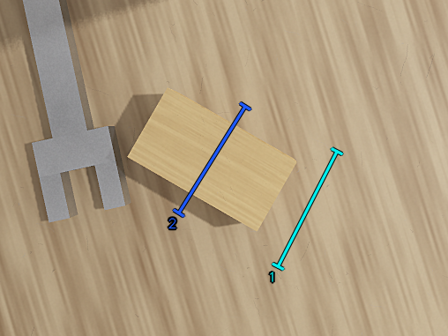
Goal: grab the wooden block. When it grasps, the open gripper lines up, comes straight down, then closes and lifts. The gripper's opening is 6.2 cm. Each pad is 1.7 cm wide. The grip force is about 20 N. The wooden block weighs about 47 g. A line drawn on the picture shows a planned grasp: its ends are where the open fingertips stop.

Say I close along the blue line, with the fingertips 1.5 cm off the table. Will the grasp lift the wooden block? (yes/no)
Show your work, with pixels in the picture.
Open fingertips: (178, 213) and (245, 106)
Way in: clear.
The fingers overlap it by 1.6 cm from their tips.
Width at the pads: 3.6 cm
Once gripped, the pads press on it head-on.
Weight: about 47 g
Center of mass: (215, 157), 0.1 cm horizontally from the middle of where it's gripped
The pads can hold that.
Answer: yes
